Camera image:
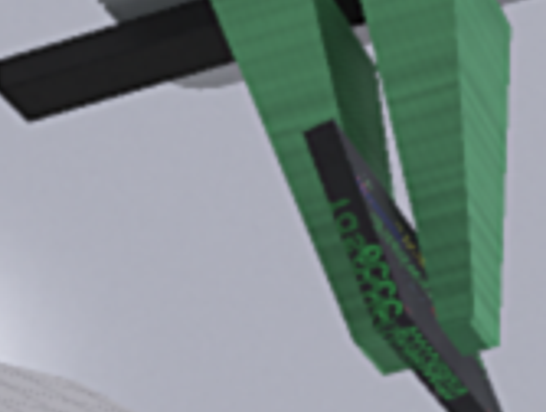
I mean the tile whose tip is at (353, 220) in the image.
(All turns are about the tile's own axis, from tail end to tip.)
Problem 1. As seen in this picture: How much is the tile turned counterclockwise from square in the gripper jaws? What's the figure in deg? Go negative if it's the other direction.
+9
